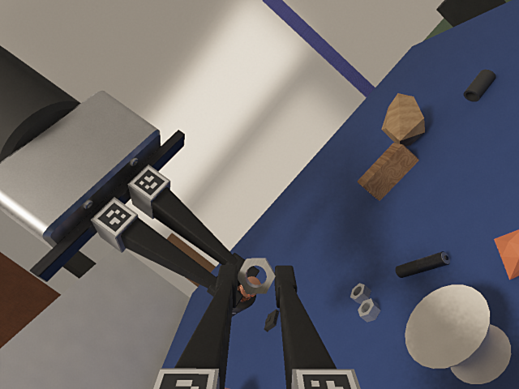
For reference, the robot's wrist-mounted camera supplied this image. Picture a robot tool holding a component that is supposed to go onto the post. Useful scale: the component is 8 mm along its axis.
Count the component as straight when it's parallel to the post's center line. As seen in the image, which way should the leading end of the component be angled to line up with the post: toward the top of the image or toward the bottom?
bottom
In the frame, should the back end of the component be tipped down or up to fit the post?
up
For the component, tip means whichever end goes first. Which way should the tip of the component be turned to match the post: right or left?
Left
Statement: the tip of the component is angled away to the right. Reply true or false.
true
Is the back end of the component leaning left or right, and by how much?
Left, 18°
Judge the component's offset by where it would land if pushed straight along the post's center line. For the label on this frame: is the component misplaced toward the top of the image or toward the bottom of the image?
Top
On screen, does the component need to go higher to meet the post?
No
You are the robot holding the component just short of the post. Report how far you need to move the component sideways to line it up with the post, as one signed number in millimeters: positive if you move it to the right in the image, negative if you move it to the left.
+2 mm
